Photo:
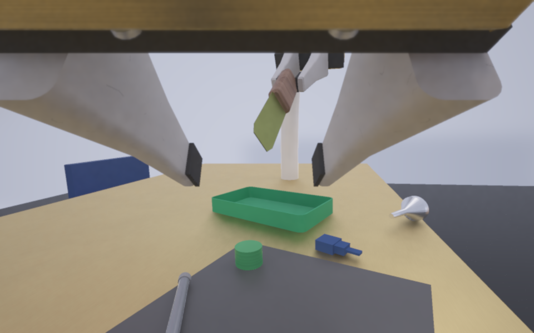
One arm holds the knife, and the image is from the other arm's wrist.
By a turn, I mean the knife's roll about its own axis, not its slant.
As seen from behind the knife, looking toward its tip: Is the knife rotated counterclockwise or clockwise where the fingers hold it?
clockwise
